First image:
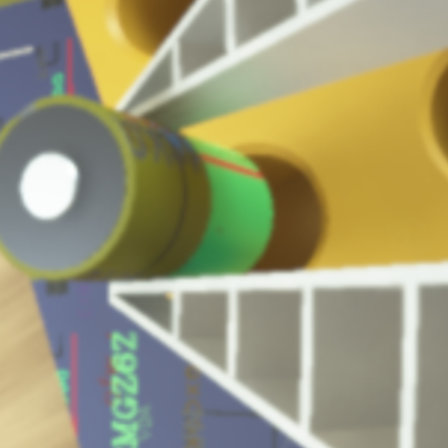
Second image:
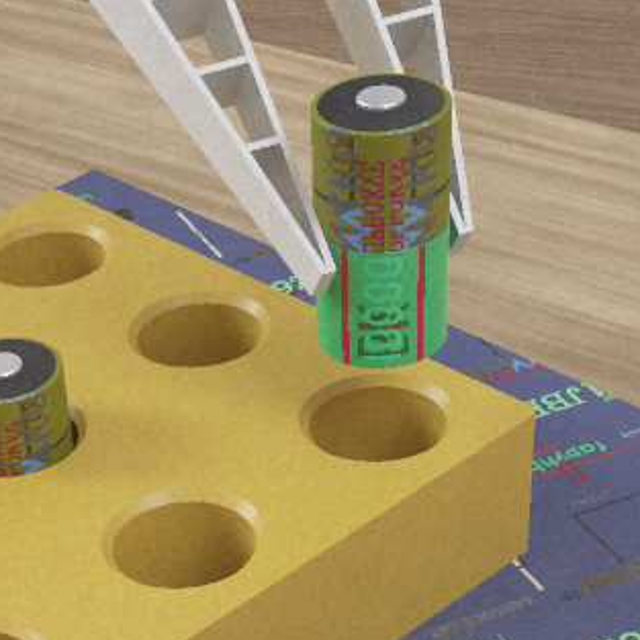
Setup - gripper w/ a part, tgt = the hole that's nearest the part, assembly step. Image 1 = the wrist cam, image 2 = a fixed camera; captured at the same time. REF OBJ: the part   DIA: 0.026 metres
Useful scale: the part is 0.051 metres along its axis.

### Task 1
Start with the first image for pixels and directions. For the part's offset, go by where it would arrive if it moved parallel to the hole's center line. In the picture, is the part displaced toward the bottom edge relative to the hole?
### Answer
Yes
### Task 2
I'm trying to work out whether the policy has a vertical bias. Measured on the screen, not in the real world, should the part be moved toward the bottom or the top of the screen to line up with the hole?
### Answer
Top
